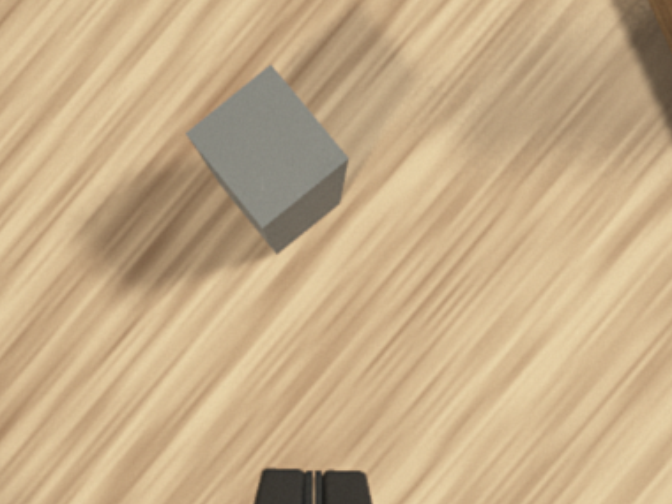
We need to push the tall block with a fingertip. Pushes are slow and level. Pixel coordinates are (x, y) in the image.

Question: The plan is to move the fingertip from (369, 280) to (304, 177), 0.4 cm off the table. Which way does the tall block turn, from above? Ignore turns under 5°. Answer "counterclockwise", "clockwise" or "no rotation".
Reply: counterclockwise
